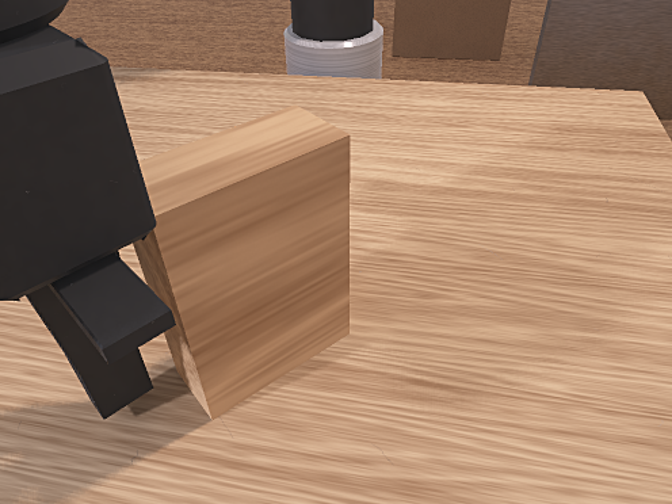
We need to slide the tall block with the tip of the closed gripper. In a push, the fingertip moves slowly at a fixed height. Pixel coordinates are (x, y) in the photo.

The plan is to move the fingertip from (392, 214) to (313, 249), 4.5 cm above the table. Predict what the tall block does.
It slides along with almost no turn.
